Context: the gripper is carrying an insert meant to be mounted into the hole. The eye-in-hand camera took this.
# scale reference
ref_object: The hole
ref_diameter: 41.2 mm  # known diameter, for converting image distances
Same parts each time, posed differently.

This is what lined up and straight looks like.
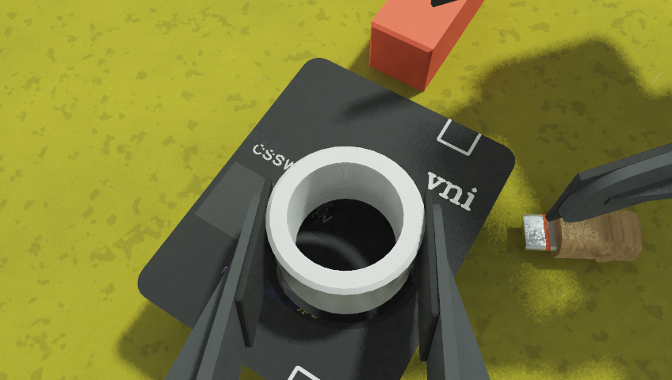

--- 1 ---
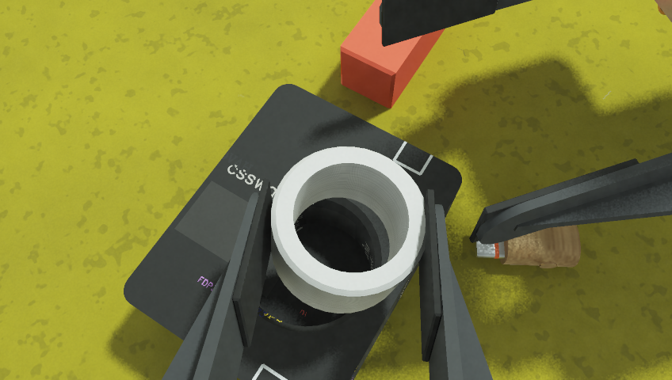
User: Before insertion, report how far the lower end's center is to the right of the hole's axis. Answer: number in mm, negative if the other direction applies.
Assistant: 10
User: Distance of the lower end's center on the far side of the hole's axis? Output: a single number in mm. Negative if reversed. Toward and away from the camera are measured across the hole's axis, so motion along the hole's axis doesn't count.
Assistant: -3
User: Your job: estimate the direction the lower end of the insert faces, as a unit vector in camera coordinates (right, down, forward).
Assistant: [-0.11, 0.39, 0.91]
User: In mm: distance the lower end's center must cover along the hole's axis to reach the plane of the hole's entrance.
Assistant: 19 mm

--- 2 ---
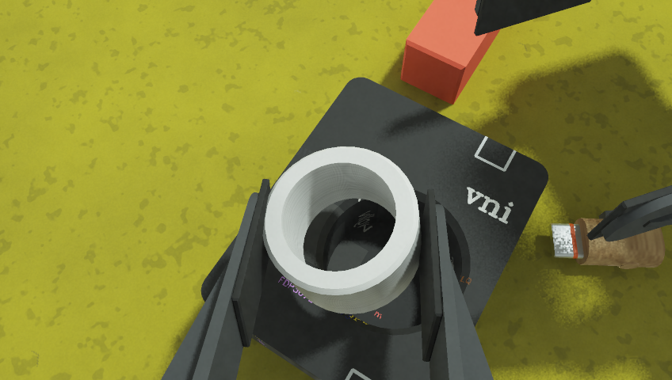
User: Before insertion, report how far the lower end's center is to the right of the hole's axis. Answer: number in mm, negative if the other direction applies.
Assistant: -12
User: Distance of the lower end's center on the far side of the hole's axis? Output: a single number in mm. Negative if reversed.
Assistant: -2
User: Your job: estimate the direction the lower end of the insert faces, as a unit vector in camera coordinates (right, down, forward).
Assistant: [0.18, 0.41, 0.89]
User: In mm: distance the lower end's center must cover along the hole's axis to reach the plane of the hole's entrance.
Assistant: 13 mm

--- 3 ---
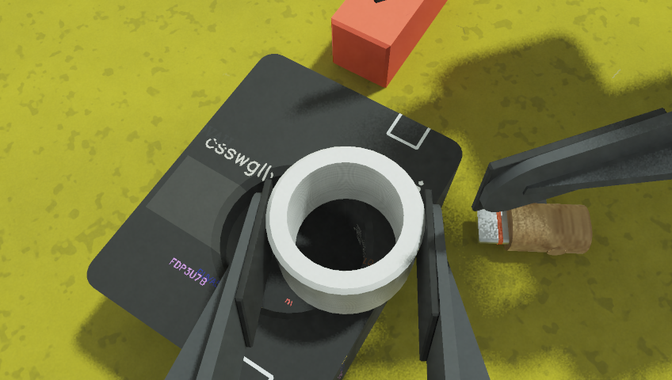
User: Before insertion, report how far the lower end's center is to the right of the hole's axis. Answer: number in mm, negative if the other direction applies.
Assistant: 14
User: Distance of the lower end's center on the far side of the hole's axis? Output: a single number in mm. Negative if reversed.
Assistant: -5
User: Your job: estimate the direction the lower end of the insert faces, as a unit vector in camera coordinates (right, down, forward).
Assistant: [0.02, 0.42, 0.91]
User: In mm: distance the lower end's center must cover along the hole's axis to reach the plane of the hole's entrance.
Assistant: 2 mm

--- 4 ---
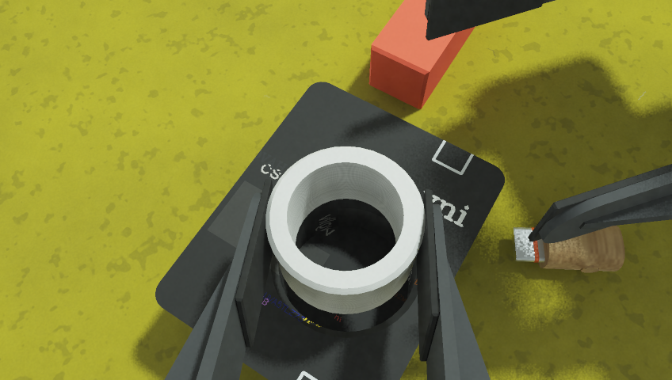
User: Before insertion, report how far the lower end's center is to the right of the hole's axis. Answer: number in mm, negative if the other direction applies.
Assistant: 0
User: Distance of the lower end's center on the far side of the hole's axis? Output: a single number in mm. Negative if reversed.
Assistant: 0
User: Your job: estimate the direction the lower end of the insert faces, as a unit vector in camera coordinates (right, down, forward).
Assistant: [0.02, 0.42, 0.91]
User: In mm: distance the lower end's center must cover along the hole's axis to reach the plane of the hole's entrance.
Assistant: 13 mm
